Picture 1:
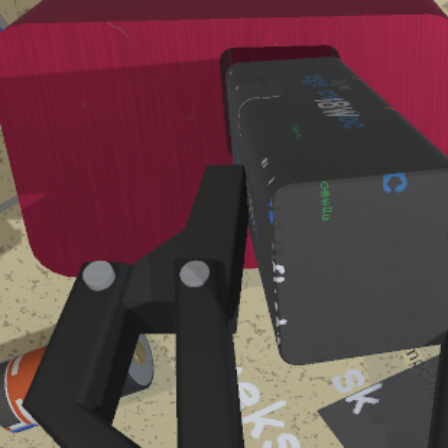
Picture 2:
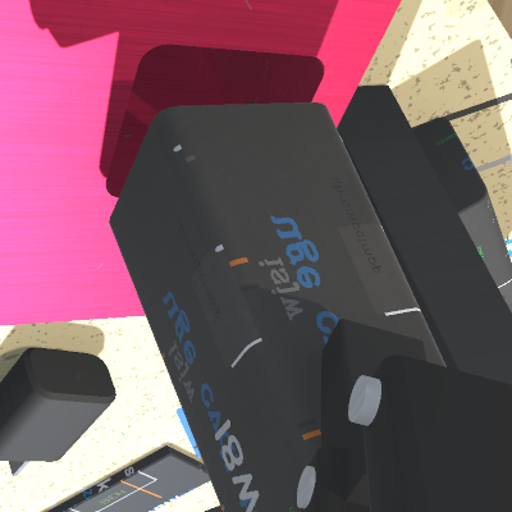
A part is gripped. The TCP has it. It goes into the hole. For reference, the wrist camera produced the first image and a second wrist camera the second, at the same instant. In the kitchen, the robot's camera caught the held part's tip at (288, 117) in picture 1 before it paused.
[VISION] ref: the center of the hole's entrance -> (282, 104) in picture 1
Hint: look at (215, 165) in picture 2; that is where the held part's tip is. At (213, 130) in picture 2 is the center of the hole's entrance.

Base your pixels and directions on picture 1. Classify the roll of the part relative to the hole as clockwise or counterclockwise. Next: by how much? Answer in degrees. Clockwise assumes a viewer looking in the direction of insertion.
0°
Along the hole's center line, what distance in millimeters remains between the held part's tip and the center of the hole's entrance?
5.8 mm
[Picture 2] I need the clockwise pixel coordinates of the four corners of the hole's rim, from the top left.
(144, 42), (332, 57), (266, 197), (101, 198)
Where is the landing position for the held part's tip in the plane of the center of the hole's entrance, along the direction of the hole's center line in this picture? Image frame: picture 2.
(202, 136)
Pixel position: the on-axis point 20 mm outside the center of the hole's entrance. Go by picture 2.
(258, 233)
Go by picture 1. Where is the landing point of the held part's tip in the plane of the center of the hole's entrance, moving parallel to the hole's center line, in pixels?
(288, 109)
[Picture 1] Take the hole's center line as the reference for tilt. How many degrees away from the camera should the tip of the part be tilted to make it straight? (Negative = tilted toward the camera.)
-5°
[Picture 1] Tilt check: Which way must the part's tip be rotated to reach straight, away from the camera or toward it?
The tip must be rotated 5° toward the camera.
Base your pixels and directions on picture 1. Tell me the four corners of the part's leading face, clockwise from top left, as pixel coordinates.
(226, 64), (342, 57), (344, 165), (235, 176)
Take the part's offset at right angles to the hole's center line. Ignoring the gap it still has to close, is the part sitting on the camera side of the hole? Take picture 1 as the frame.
No
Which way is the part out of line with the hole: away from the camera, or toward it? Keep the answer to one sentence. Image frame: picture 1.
It is out of line away from the camera.
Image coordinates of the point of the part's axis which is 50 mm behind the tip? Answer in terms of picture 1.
(330, 192)
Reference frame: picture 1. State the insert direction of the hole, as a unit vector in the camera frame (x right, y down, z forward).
[-0.09, -0.46, 0.88]
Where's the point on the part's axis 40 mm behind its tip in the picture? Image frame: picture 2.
(317, 406)
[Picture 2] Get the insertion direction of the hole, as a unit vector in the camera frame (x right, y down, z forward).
[-0.37, -0.86, 0.36]
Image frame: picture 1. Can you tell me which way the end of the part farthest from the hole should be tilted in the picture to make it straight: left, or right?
Left
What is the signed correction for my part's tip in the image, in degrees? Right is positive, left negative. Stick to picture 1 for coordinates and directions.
8°
